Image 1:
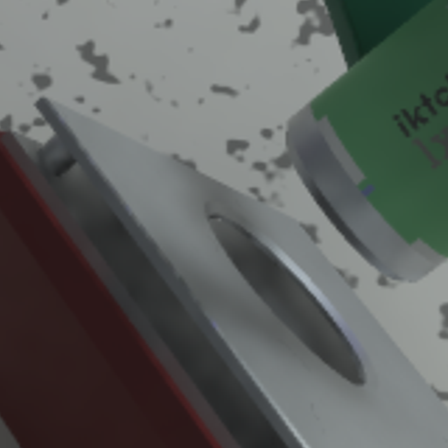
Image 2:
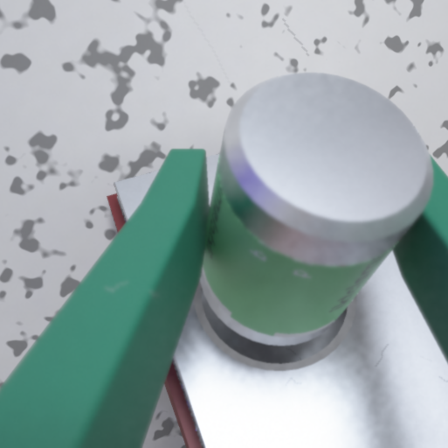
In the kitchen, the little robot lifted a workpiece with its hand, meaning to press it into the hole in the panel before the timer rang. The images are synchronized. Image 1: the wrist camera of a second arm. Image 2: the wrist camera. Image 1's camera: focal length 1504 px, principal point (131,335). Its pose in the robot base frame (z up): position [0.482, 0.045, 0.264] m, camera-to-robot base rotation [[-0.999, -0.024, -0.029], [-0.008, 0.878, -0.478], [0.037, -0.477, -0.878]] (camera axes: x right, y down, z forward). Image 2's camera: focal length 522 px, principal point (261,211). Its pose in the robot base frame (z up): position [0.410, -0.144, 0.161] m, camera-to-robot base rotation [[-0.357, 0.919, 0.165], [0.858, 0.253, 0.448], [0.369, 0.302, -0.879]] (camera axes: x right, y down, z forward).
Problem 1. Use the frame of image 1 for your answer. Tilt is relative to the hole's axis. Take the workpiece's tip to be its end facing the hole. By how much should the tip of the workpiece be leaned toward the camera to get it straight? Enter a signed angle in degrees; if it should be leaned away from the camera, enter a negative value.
4°
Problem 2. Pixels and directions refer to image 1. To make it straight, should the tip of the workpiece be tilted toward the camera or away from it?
The tip should be tilted 4° toward the camera.
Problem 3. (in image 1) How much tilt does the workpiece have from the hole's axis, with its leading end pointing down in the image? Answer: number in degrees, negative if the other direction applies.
-4
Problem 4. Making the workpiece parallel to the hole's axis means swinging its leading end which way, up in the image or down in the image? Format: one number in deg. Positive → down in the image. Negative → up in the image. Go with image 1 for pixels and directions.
4
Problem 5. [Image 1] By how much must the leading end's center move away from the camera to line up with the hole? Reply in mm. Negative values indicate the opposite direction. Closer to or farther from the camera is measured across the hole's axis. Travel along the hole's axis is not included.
1.6
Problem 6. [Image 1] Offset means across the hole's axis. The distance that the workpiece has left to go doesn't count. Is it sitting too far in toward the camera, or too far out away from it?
Too far in toward the camera
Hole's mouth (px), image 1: (292,294)
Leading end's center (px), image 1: (344,207)
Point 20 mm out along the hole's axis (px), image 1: (384,211)
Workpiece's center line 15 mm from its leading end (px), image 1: (419,148)
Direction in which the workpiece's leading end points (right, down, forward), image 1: [-0.73, 0.58, 0.36]
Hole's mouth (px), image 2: (275,288)
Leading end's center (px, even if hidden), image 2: (273,275)
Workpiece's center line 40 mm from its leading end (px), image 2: (325,161)
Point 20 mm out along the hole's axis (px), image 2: (285,249)
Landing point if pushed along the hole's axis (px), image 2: (266,305)
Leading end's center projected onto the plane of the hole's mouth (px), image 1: (271,273)
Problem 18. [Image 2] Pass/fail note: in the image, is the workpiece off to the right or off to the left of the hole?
Off to the left
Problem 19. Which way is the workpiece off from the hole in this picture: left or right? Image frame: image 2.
left
